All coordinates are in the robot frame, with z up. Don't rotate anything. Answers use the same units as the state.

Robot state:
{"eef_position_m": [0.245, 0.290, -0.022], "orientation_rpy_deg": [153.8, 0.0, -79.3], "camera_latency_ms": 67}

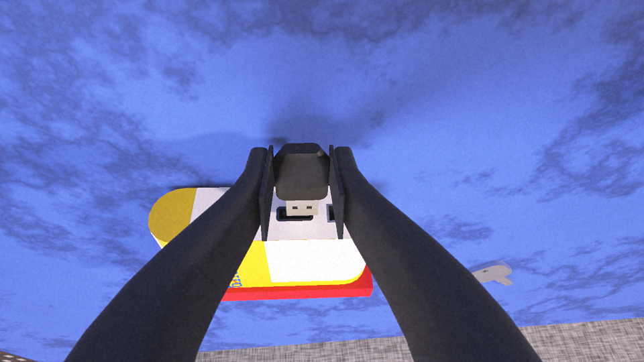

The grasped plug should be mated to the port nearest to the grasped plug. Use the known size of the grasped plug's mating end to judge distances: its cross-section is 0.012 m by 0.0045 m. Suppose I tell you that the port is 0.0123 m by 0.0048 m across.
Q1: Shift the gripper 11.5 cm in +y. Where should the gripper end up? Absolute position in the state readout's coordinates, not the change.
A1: [0.245, 0.405, -0.022]
